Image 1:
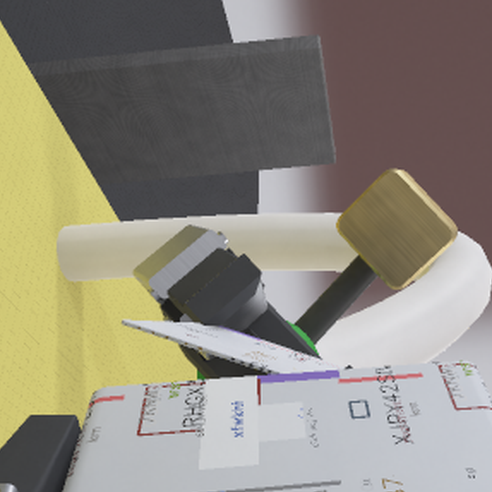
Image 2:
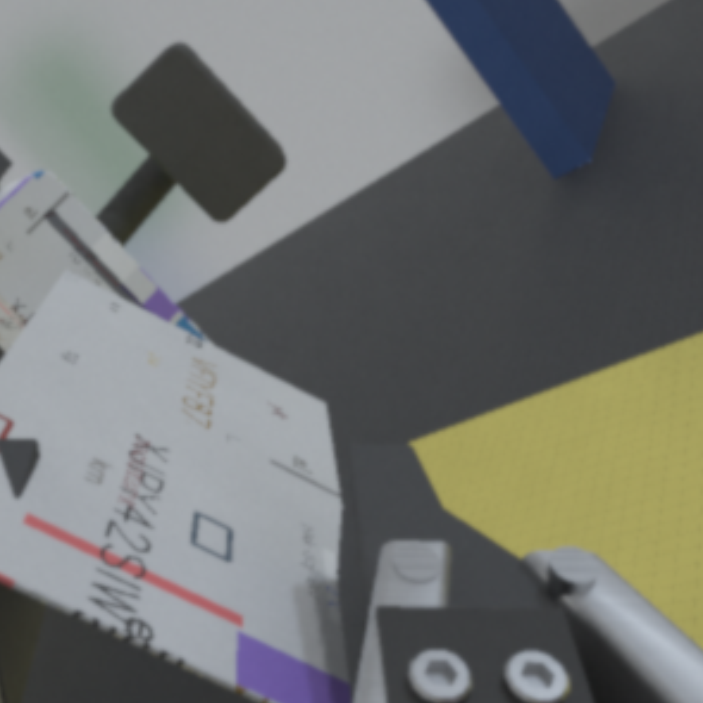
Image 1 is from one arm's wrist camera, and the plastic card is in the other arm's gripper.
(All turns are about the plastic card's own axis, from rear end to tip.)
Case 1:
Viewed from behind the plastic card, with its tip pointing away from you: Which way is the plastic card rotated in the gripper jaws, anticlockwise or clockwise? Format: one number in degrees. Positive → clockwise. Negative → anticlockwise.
28

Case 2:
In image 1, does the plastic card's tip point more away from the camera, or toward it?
Toward
